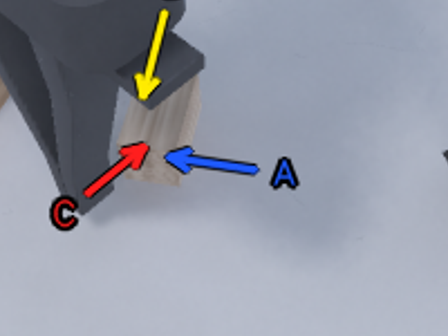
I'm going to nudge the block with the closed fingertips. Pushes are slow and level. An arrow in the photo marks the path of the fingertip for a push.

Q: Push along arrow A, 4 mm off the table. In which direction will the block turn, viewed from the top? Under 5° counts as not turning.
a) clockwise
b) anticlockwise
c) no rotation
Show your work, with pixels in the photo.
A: The push goes from (254, 169) to (170, 157).
In the photo, it goes mostly left.
The center of mass is at (161, 124). Projected to the push's height, it's at (163, 136).
The push's line passes below the center of mass.
Pushing left, below the center of mass, turns it clockwise.
Answer: a
